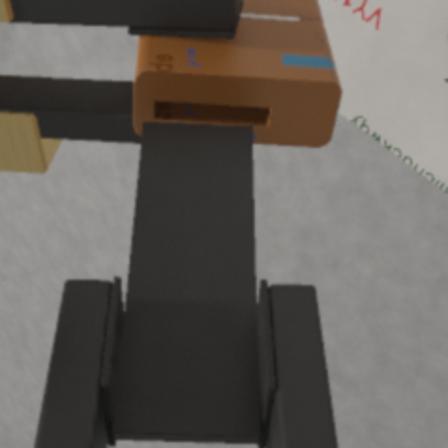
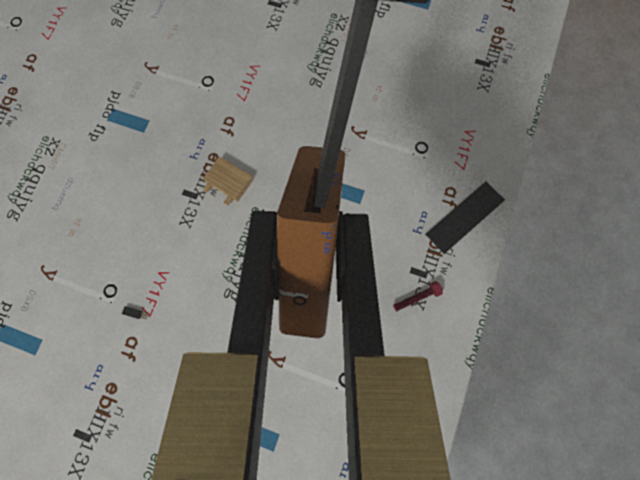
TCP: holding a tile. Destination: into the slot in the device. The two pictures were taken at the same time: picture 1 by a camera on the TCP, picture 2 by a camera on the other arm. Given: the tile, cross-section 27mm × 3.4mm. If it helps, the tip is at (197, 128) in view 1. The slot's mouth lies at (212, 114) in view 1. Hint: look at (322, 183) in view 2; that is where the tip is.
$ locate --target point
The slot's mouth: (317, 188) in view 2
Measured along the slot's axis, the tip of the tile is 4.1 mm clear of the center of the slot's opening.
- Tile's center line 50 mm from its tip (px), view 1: (191, 289)
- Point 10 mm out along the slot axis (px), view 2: (318, 161)
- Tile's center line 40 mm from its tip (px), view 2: (353, 52)
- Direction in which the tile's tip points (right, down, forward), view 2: [-0.19, 0.74, 0.65]
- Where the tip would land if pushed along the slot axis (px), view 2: (321, 194)
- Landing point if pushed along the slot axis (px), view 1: (197, 119)
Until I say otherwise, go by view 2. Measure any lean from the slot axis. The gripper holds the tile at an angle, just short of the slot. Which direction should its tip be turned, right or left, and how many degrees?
Right, 7.9 degrees
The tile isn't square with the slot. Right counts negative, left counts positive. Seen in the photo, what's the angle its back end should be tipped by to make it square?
7.9°
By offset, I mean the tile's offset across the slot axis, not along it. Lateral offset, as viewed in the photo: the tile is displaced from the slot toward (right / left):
Right
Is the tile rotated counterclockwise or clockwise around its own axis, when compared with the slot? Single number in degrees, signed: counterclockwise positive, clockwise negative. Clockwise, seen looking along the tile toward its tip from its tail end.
3.0
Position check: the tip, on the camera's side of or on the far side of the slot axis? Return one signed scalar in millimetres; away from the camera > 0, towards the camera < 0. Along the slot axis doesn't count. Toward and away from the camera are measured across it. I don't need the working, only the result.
-4
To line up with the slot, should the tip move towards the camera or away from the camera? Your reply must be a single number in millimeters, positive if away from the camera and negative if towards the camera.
4
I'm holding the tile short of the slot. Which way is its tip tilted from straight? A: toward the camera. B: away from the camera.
B
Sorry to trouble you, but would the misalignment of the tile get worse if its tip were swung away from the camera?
Yes
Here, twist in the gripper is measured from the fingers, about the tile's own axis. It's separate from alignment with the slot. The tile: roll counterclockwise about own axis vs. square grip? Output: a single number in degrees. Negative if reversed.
0.1
